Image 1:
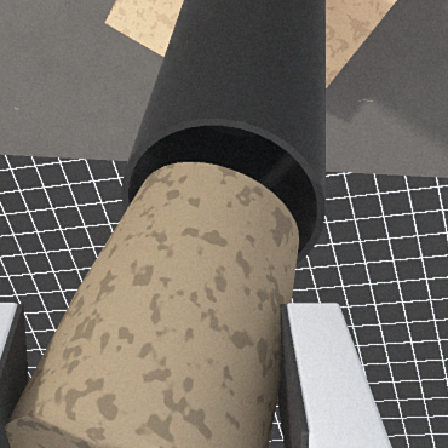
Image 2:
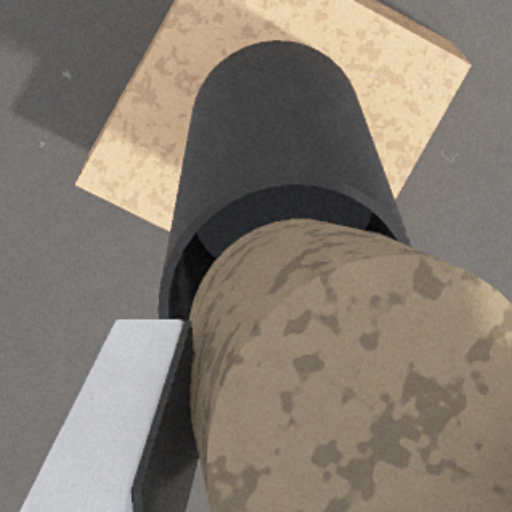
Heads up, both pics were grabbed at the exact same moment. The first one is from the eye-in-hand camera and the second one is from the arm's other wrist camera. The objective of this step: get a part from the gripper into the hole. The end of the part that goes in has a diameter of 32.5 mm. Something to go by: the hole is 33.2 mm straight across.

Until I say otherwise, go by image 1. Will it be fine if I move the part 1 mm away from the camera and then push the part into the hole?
Not yet. Tilt the part's rear end 8° right and 13° toward the camera, pivoting on its leading end. Then make that move, and push it straight in.
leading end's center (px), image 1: (217, 220)
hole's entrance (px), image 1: (221, 205)
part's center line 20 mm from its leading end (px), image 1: (180, 325)
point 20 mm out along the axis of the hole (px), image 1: (206, 290)
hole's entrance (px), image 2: (292, 303)
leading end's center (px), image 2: (294, 327)
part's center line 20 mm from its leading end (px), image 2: (330, 371)
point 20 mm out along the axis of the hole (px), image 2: (298, 378)
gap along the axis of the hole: 5 mm
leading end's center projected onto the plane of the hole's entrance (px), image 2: (292, 309)
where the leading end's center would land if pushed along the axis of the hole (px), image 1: (220, 200)

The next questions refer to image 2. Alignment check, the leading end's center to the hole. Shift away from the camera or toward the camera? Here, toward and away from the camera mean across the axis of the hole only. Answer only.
toward
